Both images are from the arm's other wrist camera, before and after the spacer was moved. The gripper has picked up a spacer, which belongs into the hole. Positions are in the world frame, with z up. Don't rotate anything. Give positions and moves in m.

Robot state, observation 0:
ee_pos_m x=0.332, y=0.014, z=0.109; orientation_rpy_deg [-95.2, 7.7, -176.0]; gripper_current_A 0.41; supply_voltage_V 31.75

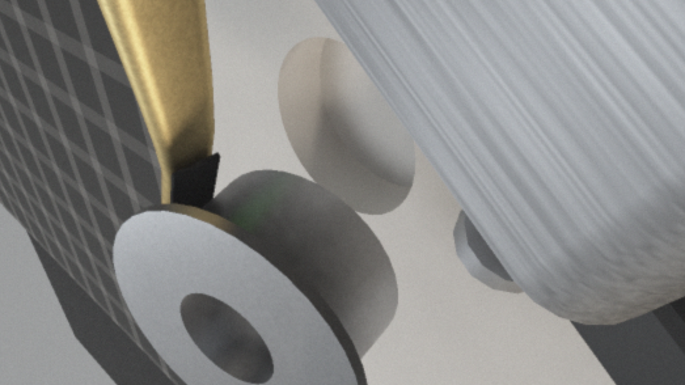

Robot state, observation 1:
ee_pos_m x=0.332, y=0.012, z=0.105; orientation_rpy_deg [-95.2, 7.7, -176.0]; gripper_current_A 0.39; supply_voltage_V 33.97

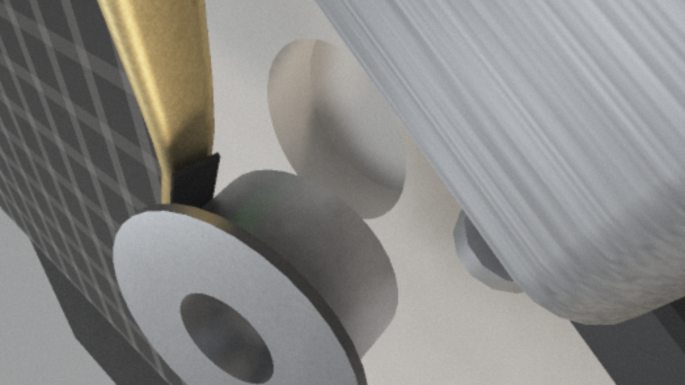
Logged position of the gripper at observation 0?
x=0.332, y=0.014, z=0.109
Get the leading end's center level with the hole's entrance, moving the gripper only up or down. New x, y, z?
x=0.332, y=0.012, z=0.080
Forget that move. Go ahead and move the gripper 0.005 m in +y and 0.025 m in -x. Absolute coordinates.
x=0.307, y=0.017, z=0.105
